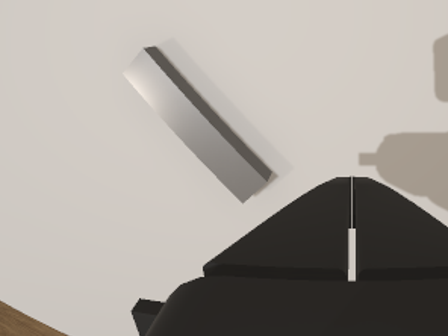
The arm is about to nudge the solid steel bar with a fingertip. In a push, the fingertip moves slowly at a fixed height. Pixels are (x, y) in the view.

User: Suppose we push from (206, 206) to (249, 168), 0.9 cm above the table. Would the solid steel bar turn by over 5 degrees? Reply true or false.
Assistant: true
